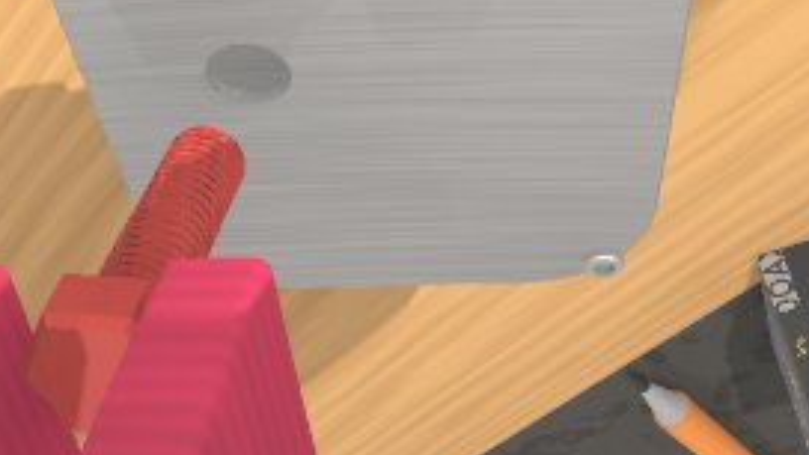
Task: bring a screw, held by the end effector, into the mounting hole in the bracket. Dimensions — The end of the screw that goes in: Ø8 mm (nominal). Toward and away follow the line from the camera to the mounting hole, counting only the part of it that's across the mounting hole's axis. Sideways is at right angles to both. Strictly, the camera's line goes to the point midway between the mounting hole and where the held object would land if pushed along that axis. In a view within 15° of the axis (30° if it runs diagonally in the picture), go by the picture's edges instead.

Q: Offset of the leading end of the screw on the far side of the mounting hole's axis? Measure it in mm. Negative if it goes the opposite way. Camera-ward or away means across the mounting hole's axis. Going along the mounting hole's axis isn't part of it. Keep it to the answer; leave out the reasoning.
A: 4.4

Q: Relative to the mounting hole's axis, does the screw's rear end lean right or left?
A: Left

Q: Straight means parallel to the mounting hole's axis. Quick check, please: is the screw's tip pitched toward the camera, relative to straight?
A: No

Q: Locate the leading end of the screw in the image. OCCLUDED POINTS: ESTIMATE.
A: [208, 159]

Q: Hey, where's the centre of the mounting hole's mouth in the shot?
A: [248, 74]

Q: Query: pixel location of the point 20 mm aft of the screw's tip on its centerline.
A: [142, 290]

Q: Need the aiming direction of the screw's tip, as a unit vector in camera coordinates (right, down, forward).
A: [0.00, -0.68, 0.74]

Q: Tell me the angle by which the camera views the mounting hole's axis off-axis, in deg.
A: 47.6°

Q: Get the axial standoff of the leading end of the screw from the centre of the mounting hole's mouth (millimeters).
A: 7.6 mm

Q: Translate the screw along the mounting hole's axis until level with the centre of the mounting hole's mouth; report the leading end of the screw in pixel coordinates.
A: [218, 100]
